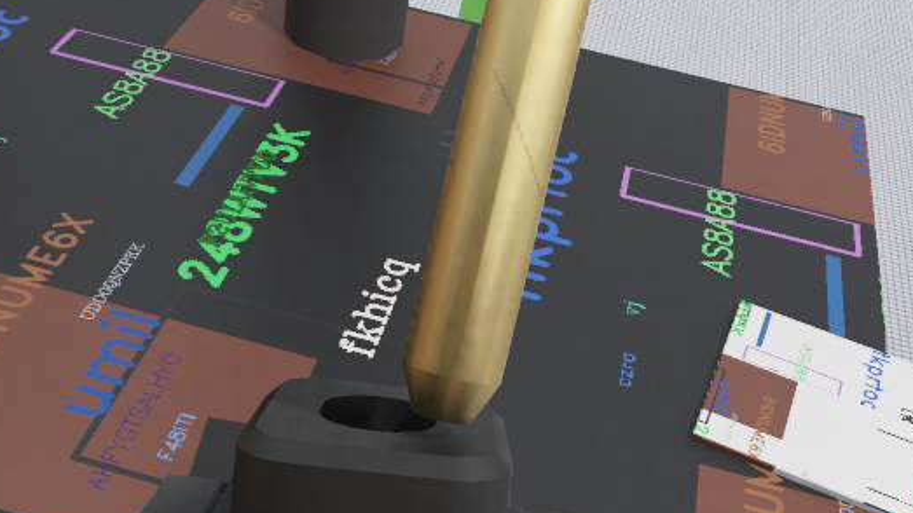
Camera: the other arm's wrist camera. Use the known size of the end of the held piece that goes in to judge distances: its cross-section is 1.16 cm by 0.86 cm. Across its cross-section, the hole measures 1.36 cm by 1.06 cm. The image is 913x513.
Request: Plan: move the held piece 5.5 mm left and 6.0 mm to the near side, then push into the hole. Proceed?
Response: No. That move goes the wrong way. Swing the held piece's rear end 7° left and 5° to the near side, pivoting on its leading end. Shift the held piece 5.5 mm left and 6.0 mm to the far side. Then slide it straight in.
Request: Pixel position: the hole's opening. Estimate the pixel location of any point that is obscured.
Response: (379, 412)
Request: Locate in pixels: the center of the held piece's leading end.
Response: (440, 415)
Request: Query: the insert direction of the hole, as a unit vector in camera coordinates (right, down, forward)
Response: [-0.10, 0.99, 0.11]
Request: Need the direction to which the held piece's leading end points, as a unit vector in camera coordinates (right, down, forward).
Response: [-0.23, 0.97, 0.03]
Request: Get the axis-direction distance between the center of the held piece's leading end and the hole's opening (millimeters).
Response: 1.8 mm
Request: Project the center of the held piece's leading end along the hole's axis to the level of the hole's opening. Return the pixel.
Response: (438, 435)
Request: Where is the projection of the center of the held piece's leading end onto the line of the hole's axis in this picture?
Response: (380, 393)
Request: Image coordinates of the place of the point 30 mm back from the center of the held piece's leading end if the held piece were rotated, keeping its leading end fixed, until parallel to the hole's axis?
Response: (478, 64)
